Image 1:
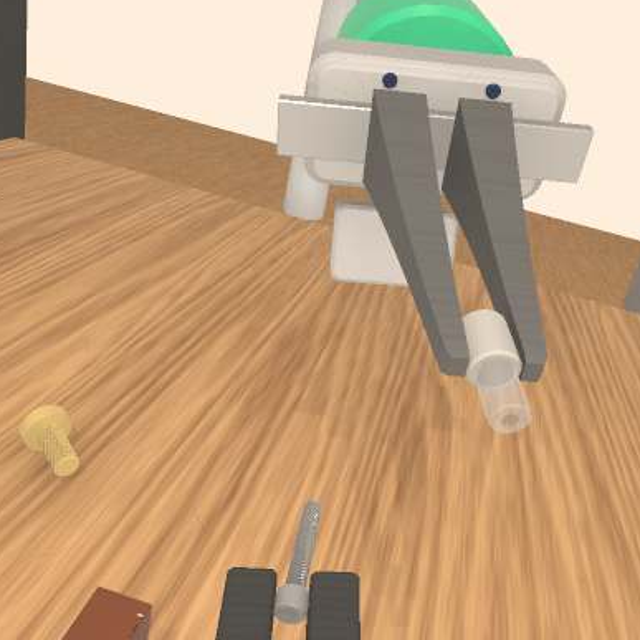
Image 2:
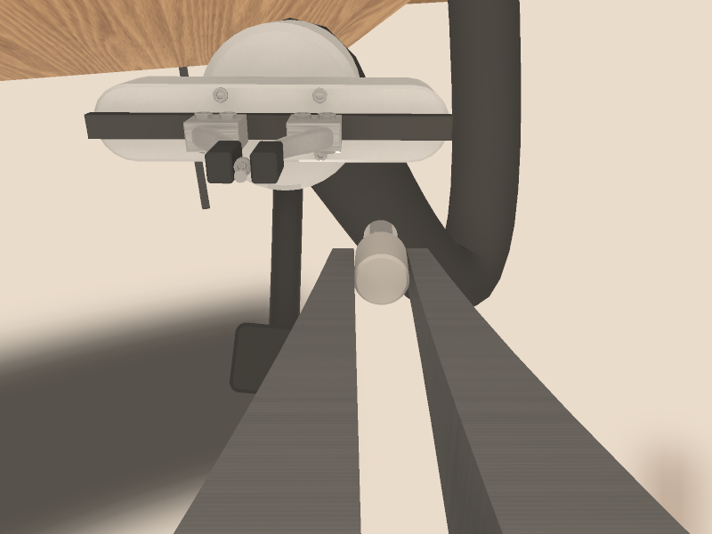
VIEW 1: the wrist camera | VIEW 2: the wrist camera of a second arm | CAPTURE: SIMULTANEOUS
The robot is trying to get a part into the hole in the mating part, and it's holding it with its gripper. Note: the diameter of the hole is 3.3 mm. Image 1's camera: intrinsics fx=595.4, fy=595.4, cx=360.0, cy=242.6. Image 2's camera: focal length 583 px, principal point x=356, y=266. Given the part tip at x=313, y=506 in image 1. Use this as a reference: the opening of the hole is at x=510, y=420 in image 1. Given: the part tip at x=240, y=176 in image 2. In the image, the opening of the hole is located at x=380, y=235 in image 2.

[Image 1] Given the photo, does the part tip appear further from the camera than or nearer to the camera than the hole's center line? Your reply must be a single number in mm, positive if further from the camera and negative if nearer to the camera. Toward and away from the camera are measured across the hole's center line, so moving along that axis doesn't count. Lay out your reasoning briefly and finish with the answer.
Image 1: tip at x=313, y=506, hole at x=510, y=420
Image 2: tip at x=240, y=176, hole at x=380, y=235
Let g be the gap along the axis, d the offset away from image 1's camera, and s the offset to the right in image 1
s ≈ -34.4 mm
In image 1 it looks 4.9 mm out along the axis: 0.79 g + 0.61 d + 0.12 s = 4.9
In image 2 it looks 14.3 mm out along the axis: 0.35 g + 0.9 d - 0.26 s = 14.3
Solving: g = 9.8 mm, d = 2.2 mm
Final answer: 2.2
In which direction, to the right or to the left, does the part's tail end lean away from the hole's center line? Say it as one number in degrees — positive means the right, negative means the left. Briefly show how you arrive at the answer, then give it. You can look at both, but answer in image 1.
Tip at x=313, y=506
10 mm back along its center line: x=300, y=564
If it were straight, that would be at x=311, y=569
The difference has a component of 9.7 px to the left
At about 6.8 px/mm, that's 9.7 / 6.8 = 1.4 mm
Its tail end leans asin(1.4 / 10) = 8° that way, so its tip points to the right
Final answer: -8
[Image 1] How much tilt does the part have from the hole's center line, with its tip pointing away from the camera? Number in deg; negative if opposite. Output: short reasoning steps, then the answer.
Tip at x=313, y=506
10 mm back along its center line: x=300, y=564
If it were straight, that would be at x=311, y=569
The difference has a component of 5.1 px nearer to the camera
At about 3.85 px/mm, that's 5.1 / 3.85 = 1.3 mm
Its tail end leans asin(1.3 / 10) = 7° that way, so its tip points further from the camera
Final answer: 7
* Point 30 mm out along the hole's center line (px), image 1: x=570, y=605
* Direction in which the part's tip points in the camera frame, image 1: [0.12, -0.44, 0.89]
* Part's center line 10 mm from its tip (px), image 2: x=242, y=170
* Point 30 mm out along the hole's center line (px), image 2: x=379, y=196
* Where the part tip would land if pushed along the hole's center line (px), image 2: x=230, y=189
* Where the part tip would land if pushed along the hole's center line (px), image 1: x=314, y=453
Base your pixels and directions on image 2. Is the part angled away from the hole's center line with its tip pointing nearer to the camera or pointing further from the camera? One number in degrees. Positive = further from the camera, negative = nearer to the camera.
-9
